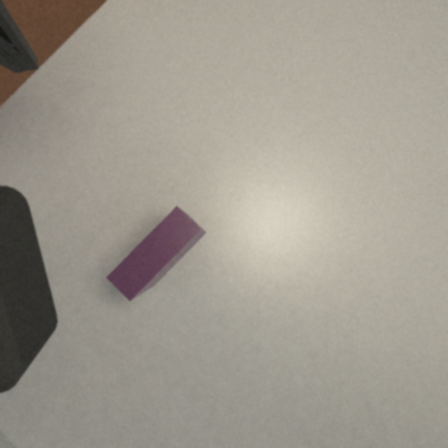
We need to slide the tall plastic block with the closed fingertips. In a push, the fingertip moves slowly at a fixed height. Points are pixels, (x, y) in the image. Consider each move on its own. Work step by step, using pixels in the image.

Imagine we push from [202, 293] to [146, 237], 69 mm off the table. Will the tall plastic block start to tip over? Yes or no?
Center of mass: [163, 251]
The push is 69 mm up, and the edge of the base is 10 mm past the center of mass.
Tipping takes table friction over about 0.1, and most tables have more.
Answer: Yes

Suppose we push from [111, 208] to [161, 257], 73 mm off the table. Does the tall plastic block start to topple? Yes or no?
Center of mass: [163, 251]
The push is 73 mm up, and the edge of the base is 11 mm past the center of mass.
Tipping takes table friction over about 0.2, and most tables have more.
Answer: Yes
